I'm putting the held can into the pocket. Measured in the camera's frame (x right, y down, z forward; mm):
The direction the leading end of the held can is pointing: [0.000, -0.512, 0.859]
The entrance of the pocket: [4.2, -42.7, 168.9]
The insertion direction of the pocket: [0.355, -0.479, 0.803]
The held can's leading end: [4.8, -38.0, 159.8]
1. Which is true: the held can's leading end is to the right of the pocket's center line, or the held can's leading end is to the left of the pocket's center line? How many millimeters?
4.2 mm right
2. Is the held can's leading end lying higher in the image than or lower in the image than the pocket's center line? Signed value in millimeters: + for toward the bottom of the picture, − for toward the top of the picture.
-0.7
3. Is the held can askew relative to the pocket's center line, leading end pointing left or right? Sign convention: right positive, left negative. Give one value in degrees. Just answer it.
-21
